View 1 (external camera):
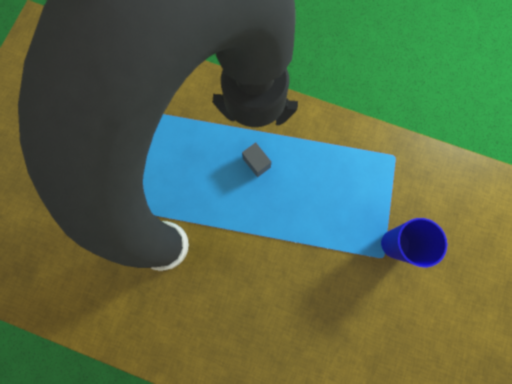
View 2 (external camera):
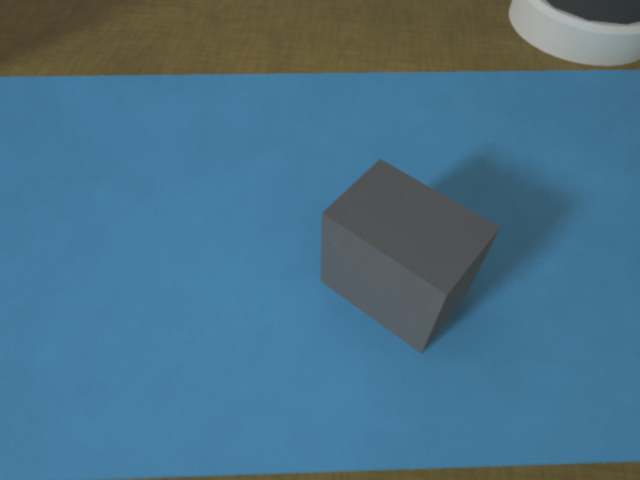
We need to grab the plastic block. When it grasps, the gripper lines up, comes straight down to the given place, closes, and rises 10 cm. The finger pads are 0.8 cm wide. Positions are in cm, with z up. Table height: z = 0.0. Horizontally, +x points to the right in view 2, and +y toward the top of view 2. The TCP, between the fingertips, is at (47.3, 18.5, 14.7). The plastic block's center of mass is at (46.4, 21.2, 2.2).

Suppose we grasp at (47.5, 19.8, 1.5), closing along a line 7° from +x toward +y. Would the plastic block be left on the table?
Yes
